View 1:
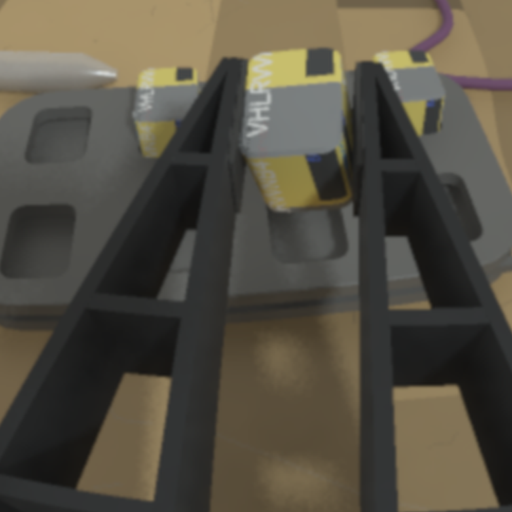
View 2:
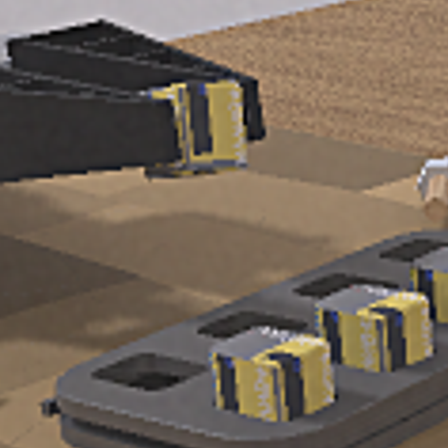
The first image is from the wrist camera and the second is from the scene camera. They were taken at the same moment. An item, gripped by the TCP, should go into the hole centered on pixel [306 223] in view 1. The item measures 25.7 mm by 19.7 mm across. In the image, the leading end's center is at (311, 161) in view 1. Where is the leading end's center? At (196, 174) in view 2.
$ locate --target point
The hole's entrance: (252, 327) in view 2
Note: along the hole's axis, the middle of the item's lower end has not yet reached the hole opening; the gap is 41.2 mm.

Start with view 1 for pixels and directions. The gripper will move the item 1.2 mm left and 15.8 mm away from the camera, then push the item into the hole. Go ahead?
No. Swing the item's tail end 9.8° right and 12.5° away from the camera, pivoting on its leading end. Turn it 9.1° counterclockwise, as seen from its tail end. Then make that move, and slide it straight in.

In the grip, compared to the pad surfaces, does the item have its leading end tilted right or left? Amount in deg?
9.7° right
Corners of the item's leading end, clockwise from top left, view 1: (273, 120), (350, 113), (353, 206), (268, 211)
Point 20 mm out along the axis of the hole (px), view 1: (306, 174)
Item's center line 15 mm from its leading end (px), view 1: (298, 122)
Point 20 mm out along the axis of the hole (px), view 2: (245, 257)
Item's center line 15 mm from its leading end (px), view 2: (191, 119)
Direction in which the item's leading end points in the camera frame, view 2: [0.09, 0.99, 0.06]
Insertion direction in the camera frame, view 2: [0.06, 0.94, 0.33]
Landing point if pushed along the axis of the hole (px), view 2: (212, 318)
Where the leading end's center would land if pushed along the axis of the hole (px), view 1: (311, 269)

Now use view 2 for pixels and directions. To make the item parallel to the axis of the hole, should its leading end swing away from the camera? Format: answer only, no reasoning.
Yes

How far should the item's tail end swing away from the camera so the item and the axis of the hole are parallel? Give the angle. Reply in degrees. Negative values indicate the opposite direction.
-15.9
